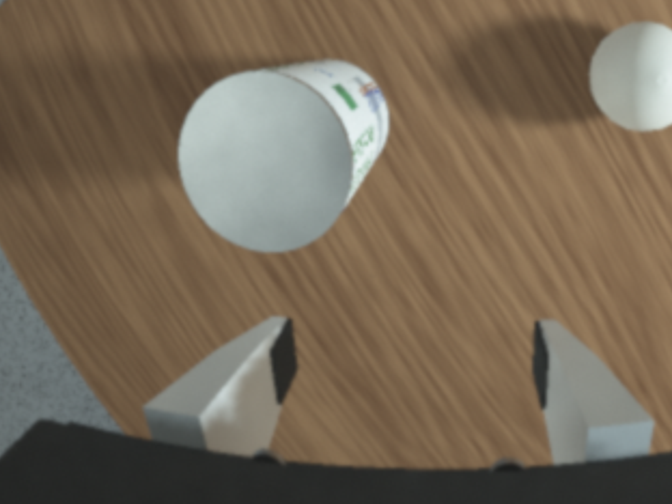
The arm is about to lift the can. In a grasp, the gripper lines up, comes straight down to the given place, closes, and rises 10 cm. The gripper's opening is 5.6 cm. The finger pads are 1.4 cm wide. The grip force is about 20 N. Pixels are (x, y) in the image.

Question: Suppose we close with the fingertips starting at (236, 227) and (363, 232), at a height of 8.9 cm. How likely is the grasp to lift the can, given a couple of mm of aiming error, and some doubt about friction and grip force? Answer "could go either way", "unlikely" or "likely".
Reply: unlikely
